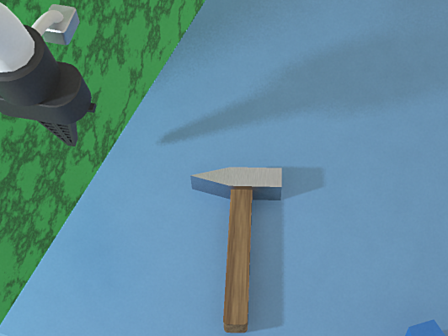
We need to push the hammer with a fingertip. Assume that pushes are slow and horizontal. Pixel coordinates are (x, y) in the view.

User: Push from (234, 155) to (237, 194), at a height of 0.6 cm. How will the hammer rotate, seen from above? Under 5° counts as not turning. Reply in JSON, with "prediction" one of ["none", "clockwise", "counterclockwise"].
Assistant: {"prediction": "counterclockwise"}
